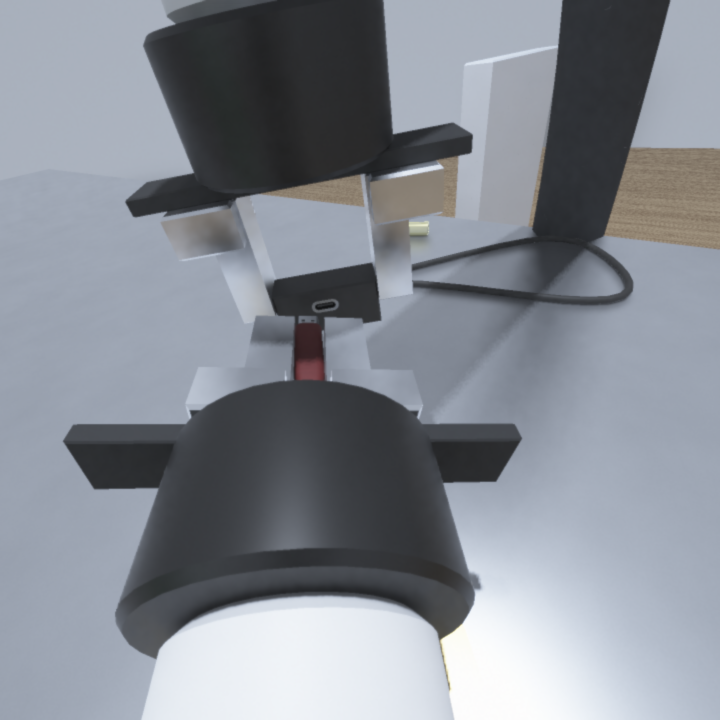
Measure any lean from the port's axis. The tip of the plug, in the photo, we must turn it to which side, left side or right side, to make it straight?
right
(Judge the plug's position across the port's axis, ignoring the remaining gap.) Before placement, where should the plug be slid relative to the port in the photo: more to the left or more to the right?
It should be slid more to the right.
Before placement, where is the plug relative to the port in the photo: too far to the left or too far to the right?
It's too far to the left.
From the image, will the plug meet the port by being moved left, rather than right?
No
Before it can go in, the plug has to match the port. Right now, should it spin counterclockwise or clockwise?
counterclockwise
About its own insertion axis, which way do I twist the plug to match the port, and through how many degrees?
Counterclockwise, through 14 degrees.
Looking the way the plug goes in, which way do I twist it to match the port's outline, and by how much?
Counterclockwise, 14°
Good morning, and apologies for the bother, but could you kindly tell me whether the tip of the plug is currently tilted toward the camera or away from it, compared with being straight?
Toward
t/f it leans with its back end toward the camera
false
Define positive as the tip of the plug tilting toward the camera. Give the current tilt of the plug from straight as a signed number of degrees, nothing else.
2
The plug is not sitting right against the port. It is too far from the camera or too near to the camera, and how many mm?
Too far from the camera, by 0.8 mm.
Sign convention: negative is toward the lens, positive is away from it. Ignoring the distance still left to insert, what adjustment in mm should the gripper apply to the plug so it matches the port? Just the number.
-0.8
